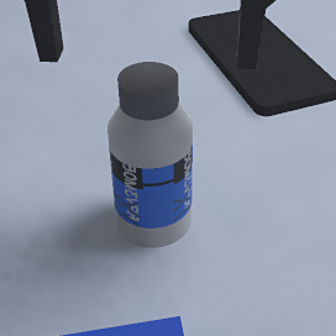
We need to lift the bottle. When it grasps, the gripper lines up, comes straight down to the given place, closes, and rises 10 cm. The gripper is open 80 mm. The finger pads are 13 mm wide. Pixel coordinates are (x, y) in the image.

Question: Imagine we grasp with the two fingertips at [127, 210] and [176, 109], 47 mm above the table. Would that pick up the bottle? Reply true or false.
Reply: true
